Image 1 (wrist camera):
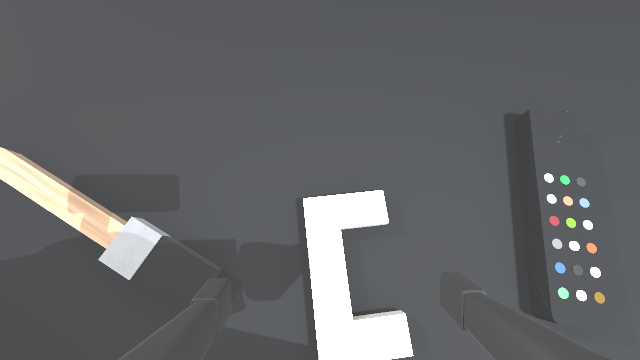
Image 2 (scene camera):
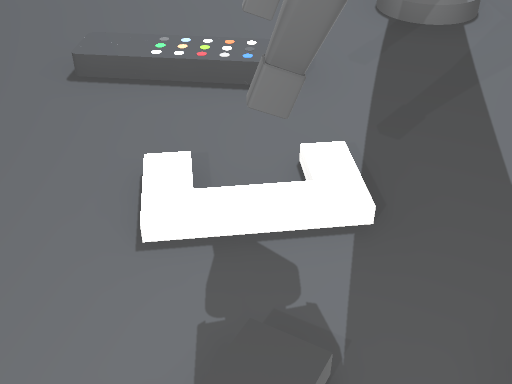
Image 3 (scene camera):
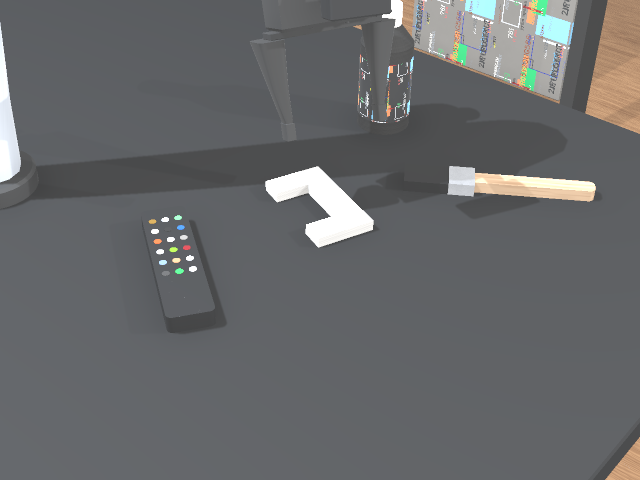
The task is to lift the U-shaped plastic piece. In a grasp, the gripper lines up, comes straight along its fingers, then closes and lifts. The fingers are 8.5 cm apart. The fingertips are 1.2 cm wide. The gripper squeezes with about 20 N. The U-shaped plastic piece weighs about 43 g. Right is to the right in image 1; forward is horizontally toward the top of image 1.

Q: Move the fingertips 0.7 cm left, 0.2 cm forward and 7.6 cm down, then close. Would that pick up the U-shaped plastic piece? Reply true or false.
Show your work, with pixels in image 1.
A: Open fingertips: [254, 275] and [377, 272]
Their height above the table: 0.8 cm
Way in: clear.
The fingers overlap it by 0.5 cm from their tips.
Width at the pads: 2.4 cm
Once gripped, the pads press on it head-on.
Weight: about 43 g
Center of mass: [344, 272]
The pads can hold that.
Answer: true
